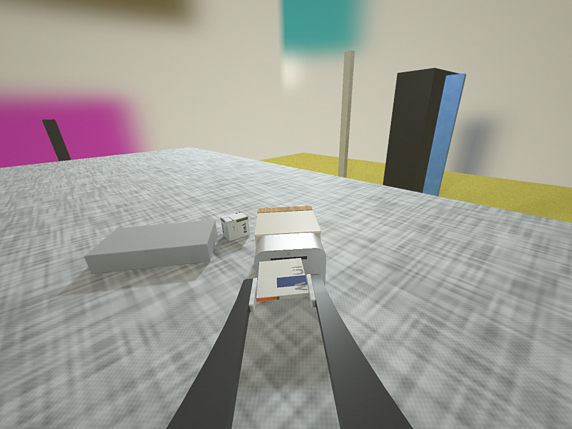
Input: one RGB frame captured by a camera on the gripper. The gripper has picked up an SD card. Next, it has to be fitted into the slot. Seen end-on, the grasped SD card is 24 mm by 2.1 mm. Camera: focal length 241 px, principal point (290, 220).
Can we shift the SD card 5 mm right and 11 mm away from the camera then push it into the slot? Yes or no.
No. Tilt the SD card's tail end 3° away from the camera, pivoting on its leading end. Then make that move, and slide it straight in.
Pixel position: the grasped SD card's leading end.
(280, 261)
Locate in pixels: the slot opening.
(288, 258)
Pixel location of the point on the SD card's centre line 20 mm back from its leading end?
(281, 281)
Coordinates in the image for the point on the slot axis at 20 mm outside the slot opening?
(291, 277)
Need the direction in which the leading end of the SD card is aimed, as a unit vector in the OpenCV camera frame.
[-0.08, -0.35, 0.93]
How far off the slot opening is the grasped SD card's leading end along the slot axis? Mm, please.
18 mm
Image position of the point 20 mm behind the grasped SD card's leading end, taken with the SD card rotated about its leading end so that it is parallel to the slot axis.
(281, 283)
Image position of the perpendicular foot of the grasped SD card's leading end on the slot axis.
(290, 275)
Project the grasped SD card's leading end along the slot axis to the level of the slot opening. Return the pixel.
(279, 245)
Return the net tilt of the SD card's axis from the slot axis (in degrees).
3
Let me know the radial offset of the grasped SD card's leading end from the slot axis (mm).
12
